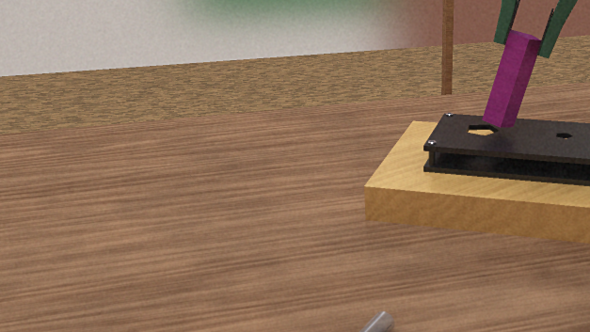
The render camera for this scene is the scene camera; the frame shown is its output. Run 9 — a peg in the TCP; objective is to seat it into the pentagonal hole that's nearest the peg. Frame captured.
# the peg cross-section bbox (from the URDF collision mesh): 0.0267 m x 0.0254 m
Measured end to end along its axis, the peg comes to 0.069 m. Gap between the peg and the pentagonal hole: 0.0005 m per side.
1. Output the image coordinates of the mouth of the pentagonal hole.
[481, 129]
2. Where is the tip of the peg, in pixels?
[496, 121]
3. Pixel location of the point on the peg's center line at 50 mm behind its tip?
[516, 60]
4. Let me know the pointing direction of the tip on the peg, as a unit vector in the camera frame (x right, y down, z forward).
[-0.25, 0.86, 0.44]
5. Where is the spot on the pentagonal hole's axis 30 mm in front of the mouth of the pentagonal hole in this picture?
[483, 93]
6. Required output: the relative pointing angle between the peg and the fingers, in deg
0.0°
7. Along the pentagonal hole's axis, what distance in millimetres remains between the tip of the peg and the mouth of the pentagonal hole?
9.2 mm
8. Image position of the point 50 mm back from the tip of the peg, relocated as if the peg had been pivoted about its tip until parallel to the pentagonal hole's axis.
[500, 58]
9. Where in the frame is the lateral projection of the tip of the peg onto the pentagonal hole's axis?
[482, 118]
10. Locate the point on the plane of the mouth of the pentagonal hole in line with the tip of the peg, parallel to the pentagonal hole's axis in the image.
[495, 132]
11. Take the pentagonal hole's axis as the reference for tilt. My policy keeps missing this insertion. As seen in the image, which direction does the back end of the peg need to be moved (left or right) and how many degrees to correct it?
Left, 14.6 degrees
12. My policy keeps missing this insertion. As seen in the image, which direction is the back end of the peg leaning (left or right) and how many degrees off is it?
Right, 14.6 degrees
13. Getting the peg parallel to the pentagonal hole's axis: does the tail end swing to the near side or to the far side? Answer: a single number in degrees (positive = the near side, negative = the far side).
3.5
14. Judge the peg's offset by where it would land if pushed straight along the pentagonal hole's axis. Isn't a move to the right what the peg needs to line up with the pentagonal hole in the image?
No
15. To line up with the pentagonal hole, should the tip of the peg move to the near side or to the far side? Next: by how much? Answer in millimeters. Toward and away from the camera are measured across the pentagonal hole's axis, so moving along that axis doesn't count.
Hard to tell from this view: probably between 2.0 mm to the near side and 9.0 mm to the far side. I'd look again from closer, or from another side.
